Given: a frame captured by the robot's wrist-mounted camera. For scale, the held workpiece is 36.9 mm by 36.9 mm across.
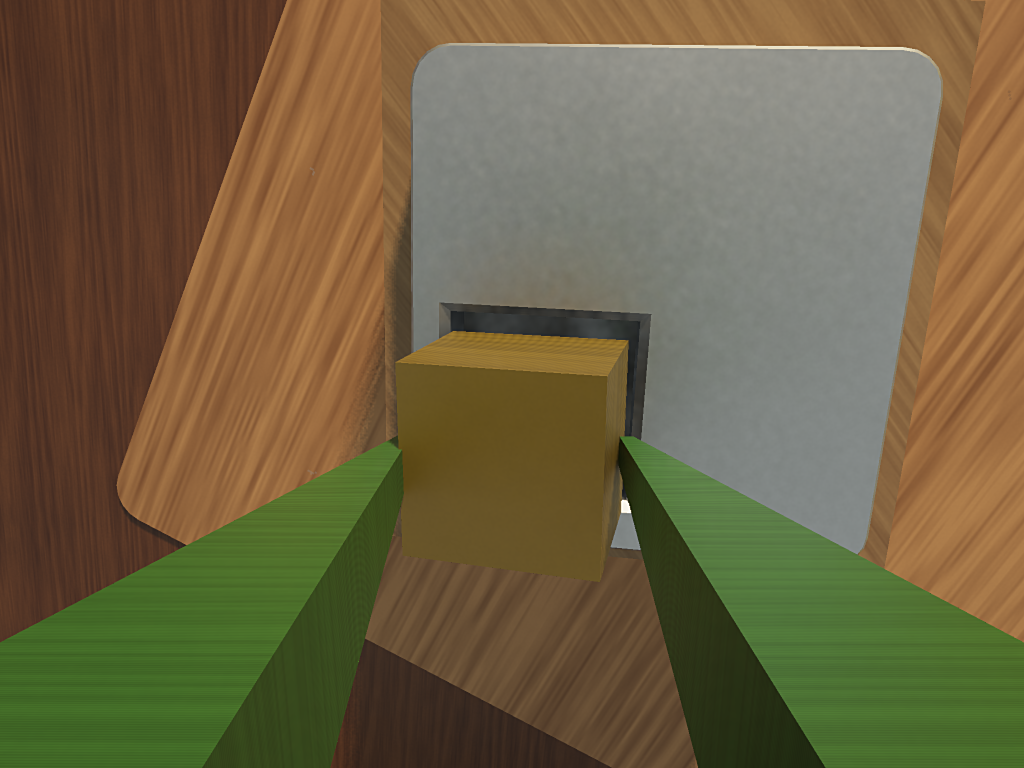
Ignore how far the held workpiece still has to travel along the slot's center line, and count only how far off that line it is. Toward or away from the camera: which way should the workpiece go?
Toward the camera
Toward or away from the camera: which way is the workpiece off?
Away from the camera
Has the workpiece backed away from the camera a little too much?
Yes
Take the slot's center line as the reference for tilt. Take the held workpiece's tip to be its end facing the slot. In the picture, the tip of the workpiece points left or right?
right
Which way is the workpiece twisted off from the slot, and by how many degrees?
Counterclockwise, 2°
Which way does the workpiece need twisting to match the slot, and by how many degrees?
Clockwise, 2°
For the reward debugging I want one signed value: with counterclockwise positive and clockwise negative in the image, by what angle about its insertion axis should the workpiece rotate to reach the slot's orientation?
-2°
